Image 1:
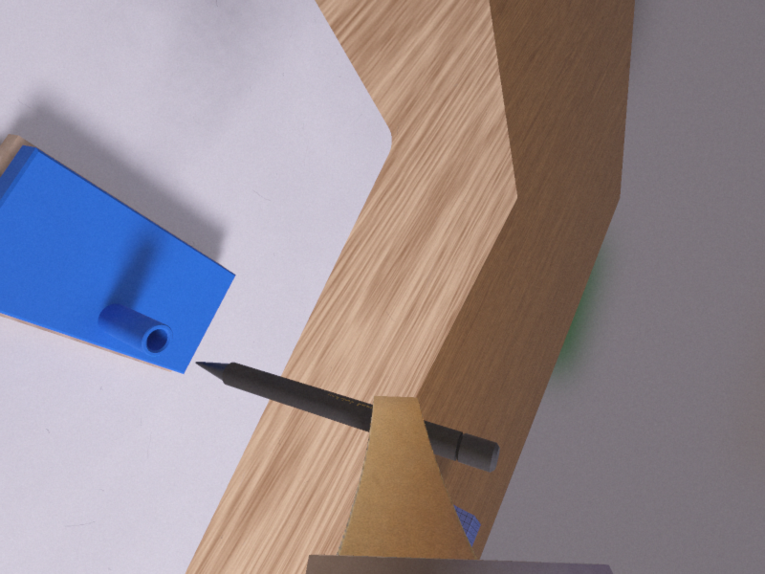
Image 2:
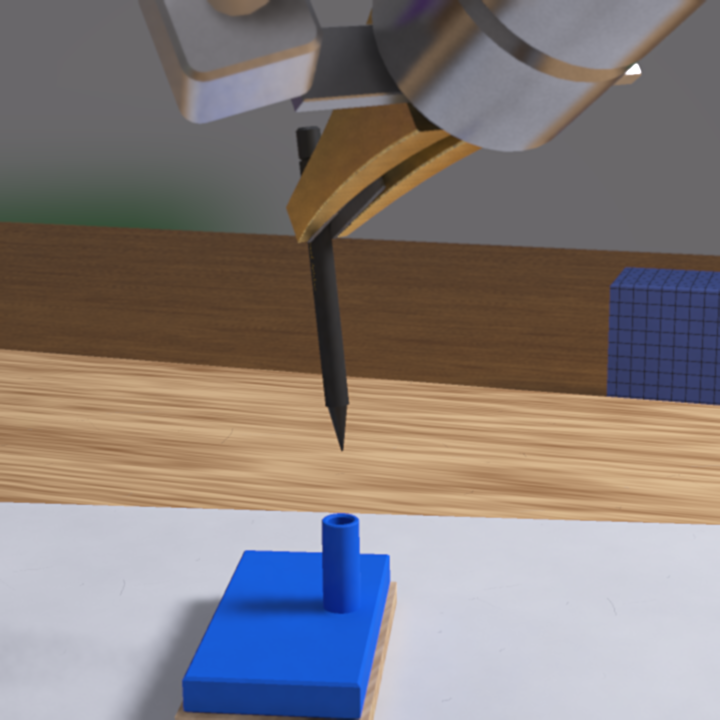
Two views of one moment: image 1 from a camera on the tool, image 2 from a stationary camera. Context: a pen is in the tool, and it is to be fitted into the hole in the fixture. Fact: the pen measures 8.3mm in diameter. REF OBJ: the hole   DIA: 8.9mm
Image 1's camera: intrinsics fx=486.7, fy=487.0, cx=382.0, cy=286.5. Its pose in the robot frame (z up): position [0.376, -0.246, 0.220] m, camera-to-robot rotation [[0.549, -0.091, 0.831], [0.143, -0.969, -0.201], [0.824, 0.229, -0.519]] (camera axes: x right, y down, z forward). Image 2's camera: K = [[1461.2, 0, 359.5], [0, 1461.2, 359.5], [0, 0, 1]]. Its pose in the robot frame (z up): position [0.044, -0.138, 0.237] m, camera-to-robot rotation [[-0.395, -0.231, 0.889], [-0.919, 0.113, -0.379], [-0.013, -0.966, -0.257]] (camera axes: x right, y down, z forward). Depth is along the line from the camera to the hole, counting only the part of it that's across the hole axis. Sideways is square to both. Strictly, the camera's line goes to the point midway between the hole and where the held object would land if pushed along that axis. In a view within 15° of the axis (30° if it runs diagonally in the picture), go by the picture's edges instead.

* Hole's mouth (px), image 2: (340, 519)
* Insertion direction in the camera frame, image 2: [0.01, 0.97, 0.26]
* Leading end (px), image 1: (196, 362)
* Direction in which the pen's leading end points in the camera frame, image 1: [-0.91, -0.18, 0.38]
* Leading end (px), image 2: (342, 451)
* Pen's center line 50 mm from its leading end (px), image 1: (313, 399)
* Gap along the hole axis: 25.2 mm
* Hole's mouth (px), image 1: (158, 340)
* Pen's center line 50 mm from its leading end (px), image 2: (326, 305)
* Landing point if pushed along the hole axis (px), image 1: (155, 342)
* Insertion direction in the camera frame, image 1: [-0.82, -0.23, 0.52]
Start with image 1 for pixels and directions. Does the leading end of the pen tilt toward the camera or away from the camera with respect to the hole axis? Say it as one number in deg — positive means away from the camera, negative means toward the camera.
-7.0
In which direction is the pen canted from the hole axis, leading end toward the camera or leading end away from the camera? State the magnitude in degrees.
Toward, 7.0 degrees
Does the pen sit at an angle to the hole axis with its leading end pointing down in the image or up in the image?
Down
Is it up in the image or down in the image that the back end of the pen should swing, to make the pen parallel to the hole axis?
Down
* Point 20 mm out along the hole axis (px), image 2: (339, 464)
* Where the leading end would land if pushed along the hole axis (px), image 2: (343, 520)
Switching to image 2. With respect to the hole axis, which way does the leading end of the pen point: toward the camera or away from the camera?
Toward
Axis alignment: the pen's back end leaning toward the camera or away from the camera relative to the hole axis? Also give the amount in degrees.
Away, 8.1 degrees
